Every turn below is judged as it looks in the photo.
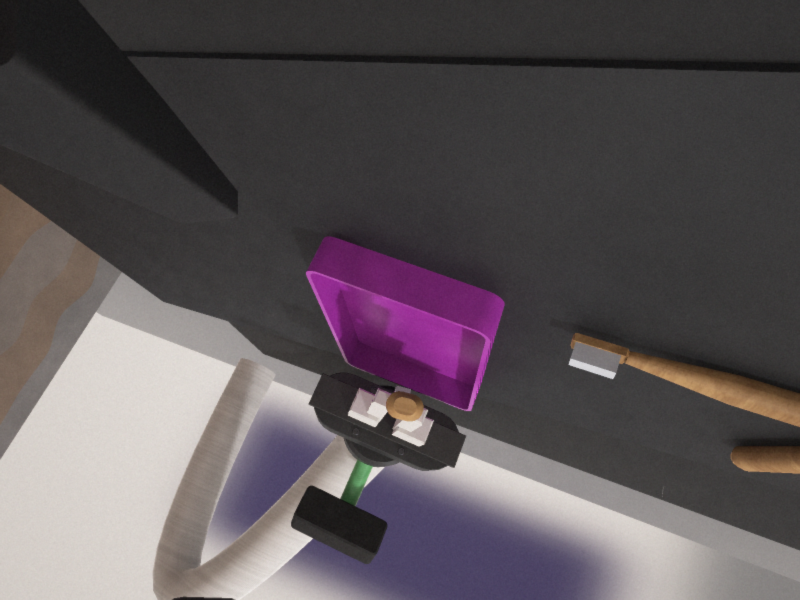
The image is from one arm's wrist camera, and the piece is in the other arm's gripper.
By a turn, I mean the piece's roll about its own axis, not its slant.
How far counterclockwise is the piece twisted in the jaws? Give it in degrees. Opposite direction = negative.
9.0
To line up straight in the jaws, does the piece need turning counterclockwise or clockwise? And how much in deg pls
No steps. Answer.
clockwise, 9.0°
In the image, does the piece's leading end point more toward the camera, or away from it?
toward
